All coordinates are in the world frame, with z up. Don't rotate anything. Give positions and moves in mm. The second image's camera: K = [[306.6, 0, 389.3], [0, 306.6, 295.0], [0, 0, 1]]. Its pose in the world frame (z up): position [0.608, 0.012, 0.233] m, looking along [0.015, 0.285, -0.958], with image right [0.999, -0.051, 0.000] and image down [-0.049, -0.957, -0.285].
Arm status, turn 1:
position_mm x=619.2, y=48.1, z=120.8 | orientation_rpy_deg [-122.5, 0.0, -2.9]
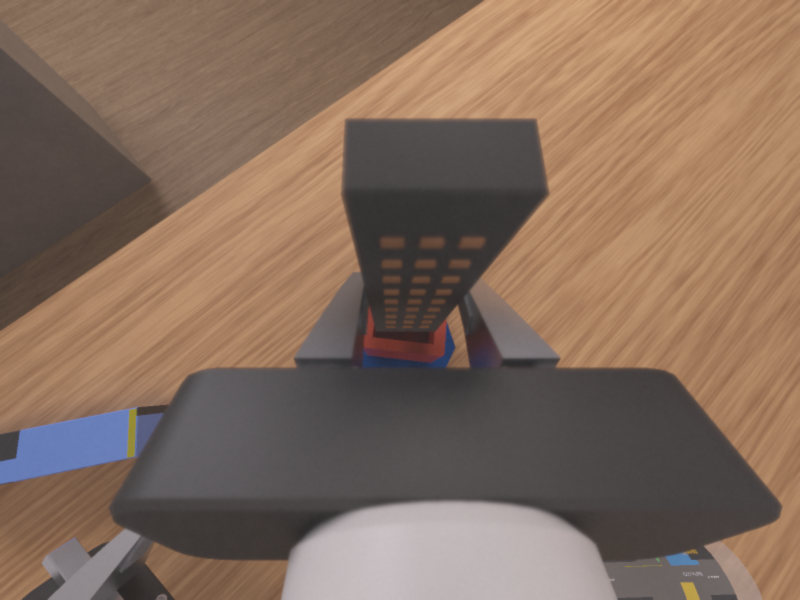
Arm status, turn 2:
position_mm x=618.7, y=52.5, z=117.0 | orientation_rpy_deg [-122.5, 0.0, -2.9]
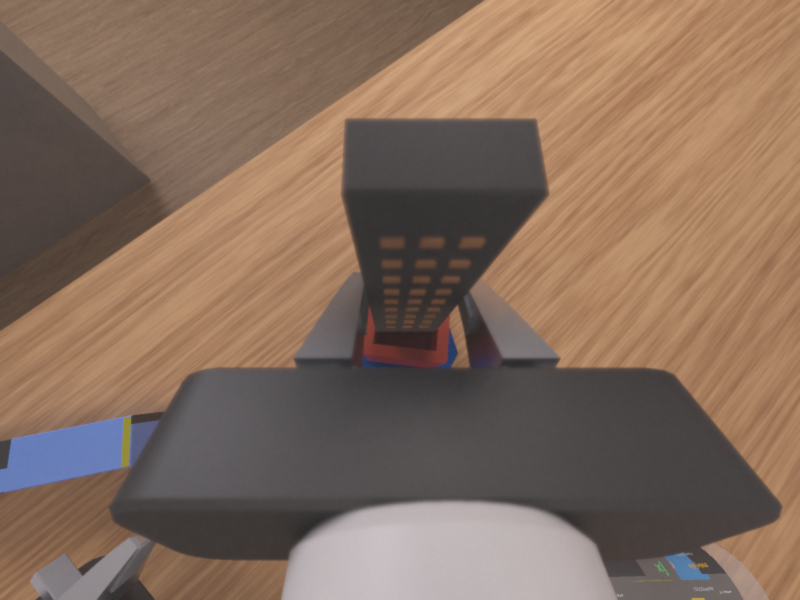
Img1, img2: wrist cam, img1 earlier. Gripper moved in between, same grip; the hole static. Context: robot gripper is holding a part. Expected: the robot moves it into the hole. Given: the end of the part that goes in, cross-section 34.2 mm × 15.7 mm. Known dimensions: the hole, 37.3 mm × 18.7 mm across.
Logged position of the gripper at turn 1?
x=619.2, y=48.1, z=120.8

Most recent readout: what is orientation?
[-122.5, 0.0, -2.9]
